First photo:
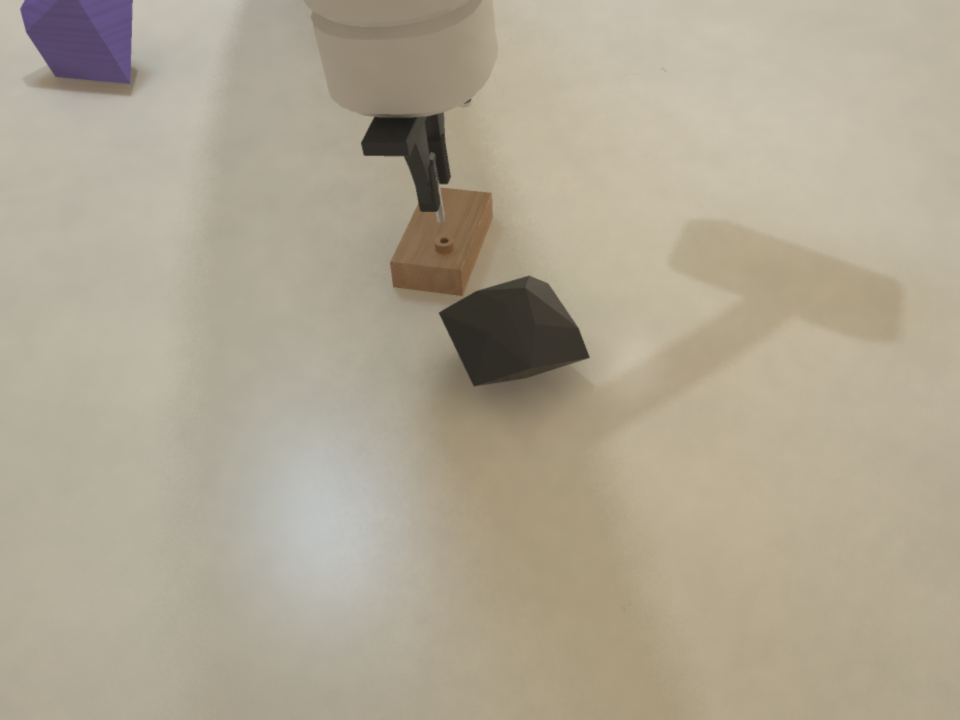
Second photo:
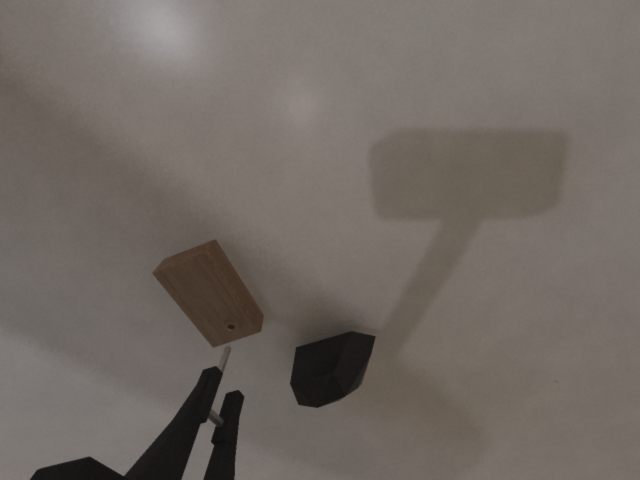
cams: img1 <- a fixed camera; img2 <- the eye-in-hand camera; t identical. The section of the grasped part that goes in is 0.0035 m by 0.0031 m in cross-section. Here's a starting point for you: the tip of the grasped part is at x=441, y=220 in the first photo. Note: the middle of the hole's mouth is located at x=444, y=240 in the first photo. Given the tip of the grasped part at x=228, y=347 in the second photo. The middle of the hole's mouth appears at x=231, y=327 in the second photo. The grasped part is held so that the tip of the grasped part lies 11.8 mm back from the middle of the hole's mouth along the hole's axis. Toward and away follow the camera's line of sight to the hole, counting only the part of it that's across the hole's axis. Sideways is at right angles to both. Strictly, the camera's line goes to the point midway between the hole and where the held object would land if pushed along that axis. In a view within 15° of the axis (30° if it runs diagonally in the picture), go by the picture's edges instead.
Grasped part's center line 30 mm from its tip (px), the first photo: x=430, y=158
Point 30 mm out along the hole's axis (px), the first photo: x=439, y=180
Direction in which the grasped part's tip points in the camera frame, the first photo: [0.11, 0.72, 0.69]
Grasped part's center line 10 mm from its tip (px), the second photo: x=221, y=365
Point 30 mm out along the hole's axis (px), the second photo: x=215, y=378
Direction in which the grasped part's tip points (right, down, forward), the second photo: [0.00, -0.48, 0.87]
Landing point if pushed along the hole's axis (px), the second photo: x=233, y=330
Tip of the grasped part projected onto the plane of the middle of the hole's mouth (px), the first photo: x=443, y=243
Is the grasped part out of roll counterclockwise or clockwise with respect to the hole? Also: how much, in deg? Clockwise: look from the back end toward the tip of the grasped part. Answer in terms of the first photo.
Can't tell exactly from this view: somewhere between 17° clockwise and 22° counterclockwise. A closer look or another angle would help.
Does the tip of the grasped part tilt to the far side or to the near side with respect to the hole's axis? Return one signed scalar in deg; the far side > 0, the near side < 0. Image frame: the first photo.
-1
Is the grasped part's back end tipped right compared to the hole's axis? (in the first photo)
No
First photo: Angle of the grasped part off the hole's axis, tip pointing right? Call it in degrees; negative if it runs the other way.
4
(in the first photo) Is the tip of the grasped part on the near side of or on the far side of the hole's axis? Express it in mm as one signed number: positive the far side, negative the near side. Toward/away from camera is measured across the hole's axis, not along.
-2.3
